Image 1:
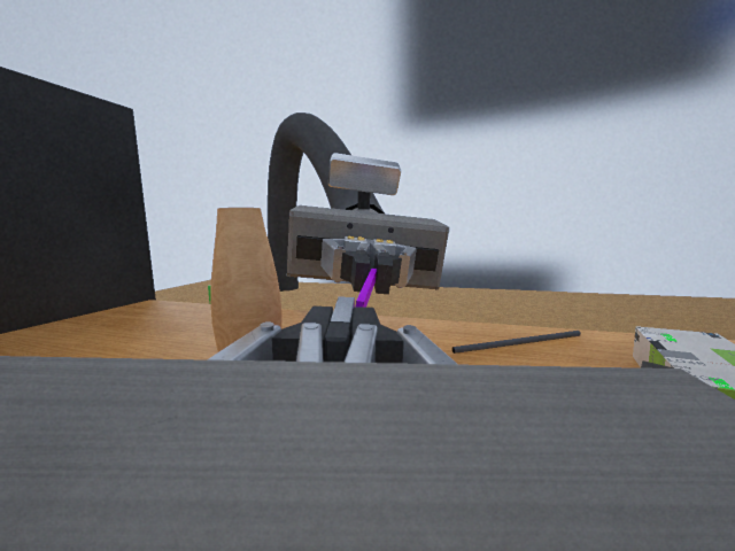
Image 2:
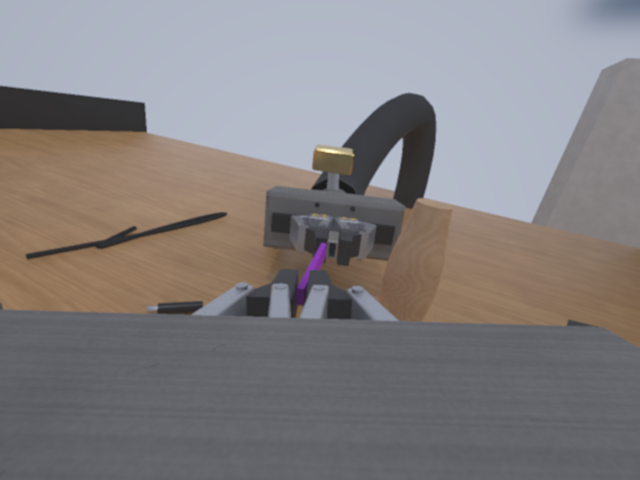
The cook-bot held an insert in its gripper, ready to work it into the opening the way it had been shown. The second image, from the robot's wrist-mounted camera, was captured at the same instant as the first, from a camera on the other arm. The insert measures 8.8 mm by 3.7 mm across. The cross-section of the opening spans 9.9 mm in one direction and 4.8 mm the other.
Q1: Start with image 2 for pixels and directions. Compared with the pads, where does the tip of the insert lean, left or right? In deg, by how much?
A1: 9 deg right
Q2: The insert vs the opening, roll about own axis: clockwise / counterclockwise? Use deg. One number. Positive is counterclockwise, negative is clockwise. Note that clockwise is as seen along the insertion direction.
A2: +5
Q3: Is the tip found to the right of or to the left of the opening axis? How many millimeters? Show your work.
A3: Tip at [323, 249], opening at [332, 250]
Gap along the axis ≈ 0.4 mm
Pushed straight in, it lands at [323, 249]
Its miss has a component of 8.4 px left
Scale that way ≈ 1.45 px/mm
Offset = 8.4 / 1.45 = 5.8 mm
So: 5.8 mm left
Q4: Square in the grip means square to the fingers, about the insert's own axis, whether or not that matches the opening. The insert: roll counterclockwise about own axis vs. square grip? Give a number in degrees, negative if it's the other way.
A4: 0
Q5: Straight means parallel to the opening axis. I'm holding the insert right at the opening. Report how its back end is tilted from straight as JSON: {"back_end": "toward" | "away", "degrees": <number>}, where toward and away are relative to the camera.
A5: {"back_end": "away", "degrees": 2}
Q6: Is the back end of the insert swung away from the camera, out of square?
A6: Yes
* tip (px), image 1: [359, 310]
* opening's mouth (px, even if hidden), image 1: [346, 310]
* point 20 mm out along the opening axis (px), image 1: [349, 296]
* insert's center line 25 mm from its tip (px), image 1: [365, 294]
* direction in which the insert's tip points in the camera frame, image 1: [-0.11, 0.23, -0.97]
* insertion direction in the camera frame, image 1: [-0.02, 0.26, -0.97]
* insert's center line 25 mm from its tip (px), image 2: [317, 262]
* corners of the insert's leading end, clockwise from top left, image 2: [321, 242], [326, 243], [326, 255], [320, 255]
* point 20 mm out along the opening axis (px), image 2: [331, 259]
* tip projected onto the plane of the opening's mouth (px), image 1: [359, 310]
